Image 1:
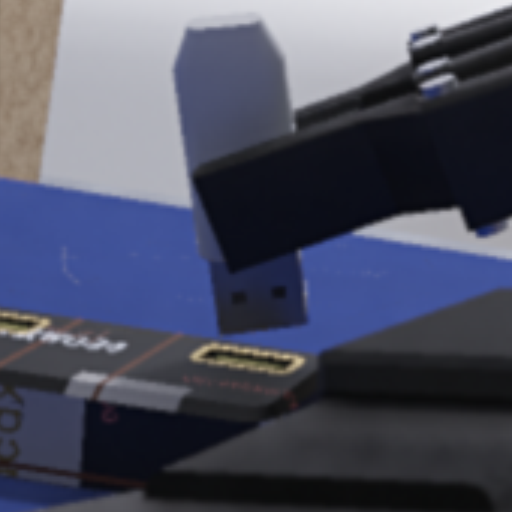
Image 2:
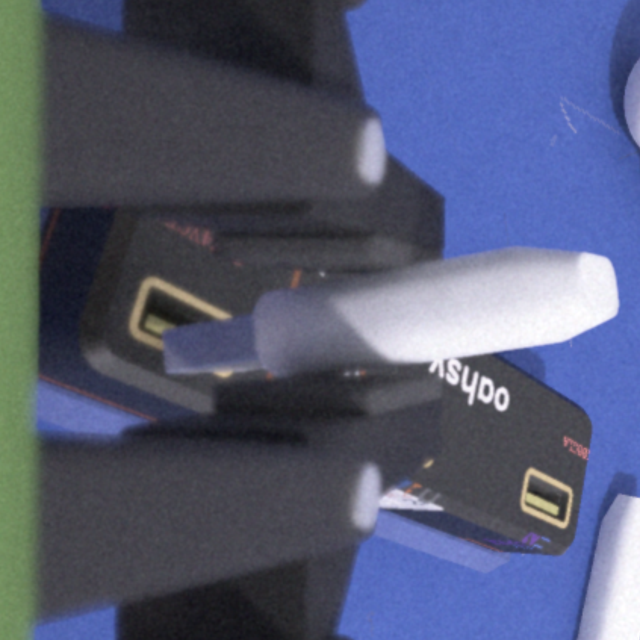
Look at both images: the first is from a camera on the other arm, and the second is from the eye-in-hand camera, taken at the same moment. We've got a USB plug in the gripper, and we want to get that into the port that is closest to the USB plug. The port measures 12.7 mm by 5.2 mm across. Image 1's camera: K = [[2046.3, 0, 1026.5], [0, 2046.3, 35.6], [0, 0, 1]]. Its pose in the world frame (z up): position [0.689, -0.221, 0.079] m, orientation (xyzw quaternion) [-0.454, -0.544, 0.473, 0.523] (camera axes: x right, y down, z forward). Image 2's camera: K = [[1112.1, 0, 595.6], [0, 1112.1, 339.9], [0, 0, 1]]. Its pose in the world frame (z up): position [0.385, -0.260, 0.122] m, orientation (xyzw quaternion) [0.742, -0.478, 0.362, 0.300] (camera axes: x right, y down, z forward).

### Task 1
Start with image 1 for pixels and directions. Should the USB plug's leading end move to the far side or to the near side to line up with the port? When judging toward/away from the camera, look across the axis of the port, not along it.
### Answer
Near side

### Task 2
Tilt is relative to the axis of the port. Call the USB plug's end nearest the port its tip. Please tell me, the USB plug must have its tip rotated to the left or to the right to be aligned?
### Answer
To the left.

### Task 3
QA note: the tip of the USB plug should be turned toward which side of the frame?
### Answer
Left

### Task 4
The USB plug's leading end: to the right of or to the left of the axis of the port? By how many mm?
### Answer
Right, 1.9 mm

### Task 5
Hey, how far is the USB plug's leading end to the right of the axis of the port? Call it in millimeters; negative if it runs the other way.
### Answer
+1.9

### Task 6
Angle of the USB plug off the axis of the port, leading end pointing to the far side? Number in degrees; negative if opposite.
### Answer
+6

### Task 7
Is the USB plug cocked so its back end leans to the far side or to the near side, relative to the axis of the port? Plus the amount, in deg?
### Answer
Near side, 6°

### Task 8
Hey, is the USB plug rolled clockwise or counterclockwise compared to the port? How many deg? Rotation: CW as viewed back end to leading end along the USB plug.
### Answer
Counterclockwise, 22°
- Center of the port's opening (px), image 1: (247, 359)
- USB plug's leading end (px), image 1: (264, 325)
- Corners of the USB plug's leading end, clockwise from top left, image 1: (220, 324), (309, 312), (308, 325), (218, 337)
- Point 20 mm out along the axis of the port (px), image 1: (258, 222)
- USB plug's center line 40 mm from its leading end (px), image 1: (229, 58)
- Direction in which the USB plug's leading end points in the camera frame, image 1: [0.01, 0.95, 0.30]
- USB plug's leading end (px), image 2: (202, 351)
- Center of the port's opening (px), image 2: (189, 328)
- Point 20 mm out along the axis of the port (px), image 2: (322, 319)
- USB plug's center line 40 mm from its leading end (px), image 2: (545, 294)
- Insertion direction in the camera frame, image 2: [-0.86, 0.04, 0.51]
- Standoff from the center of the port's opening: 4.2 mm
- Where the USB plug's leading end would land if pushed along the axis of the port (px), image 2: (176, 353)
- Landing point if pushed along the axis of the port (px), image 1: (262, 353)
